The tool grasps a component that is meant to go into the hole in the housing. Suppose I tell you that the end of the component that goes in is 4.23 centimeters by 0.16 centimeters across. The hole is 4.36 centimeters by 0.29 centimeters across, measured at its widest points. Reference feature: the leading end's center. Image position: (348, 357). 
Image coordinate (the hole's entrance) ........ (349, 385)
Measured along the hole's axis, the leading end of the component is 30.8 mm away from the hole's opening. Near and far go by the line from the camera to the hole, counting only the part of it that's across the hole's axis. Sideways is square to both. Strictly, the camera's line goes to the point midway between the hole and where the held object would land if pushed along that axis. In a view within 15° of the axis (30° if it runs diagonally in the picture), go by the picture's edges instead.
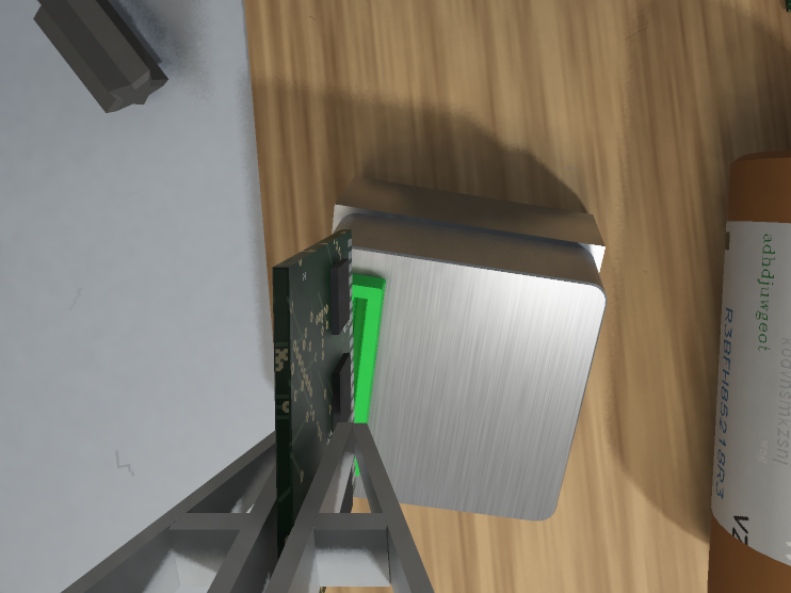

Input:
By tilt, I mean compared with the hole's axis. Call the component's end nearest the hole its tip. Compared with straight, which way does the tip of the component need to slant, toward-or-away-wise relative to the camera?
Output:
Toward the camera

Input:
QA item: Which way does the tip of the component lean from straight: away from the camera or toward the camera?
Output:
The tip leans 17.6° away from the camera.

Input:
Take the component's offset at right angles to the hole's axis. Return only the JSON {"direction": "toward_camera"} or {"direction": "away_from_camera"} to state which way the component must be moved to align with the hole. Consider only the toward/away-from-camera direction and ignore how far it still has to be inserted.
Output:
{"direction": "away_from_camera"}

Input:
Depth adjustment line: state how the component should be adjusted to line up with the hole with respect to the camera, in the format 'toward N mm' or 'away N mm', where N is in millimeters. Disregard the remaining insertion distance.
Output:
away 28.5 mm

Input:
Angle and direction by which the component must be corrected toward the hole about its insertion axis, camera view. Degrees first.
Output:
9.6° clockwise

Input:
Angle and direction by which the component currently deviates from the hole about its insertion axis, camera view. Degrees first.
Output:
9.6° counterclockwise
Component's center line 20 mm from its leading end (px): (325, 401)
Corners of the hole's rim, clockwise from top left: (353, 297), (366, 299), (347, 464), (334, 463)
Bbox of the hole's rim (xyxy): [334, 297, 366, 464]
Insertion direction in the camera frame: [0.00, -0.31, 0.95]
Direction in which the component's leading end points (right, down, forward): [-0.08, -0.02, 1.00]
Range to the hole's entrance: 15.4 cm
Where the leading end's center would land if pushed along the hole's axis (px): (381, 274)
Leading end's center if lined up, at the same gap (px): (311, 491)
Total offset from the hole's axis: 28.5 mm
